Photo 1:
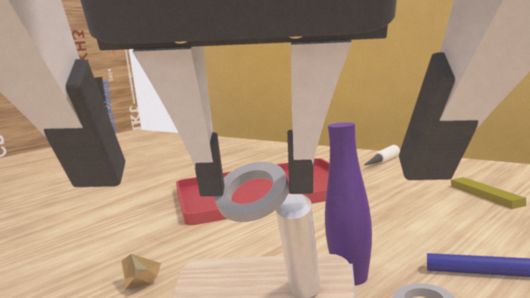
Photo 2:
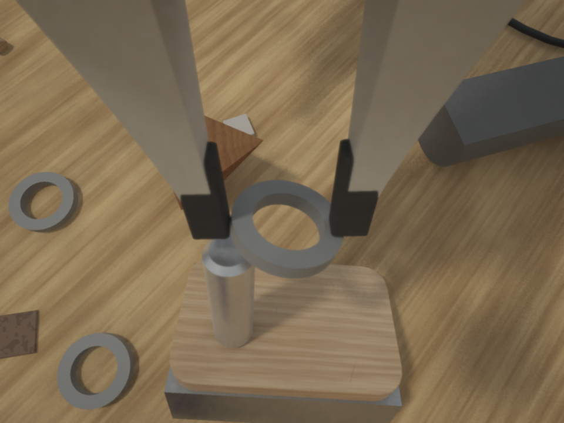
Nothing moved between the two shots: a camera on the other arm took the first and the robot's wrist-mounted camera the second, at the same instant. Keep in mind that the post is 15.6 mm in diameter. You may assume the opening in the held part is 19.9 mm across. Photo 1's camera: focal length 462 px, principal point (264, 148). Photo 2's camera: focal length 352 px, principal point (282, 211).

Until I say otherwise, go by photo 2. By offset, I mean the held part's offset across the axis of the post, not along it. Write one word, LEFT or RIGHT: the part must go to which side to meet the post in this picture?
LEFT
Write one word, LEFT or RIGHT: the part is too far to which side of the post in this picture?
RIGHT
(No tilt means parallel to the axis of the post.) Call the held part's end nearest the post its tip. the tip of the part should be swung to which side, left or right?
right
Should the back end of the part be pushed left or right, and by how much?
Left, 8°
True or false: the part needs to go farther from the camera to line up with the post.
False
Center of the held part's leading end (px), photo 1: (253, 194)
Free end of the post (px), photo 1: (292, 202)
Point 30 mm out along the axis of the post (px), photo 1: (284, 145)
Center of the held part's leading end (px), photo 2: (285, 230)
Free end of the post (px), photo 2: (228, 249)
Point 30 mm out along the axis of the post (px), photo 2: (224, 172)
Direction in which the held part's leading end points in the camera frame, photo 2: [-0.22, 0.66, 0.71]
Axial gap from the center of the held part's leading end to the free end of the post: 8 mm
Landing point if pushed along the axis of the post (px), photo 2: (282, 246)
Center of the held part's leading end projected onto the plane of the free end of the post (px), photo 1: (256, 208)
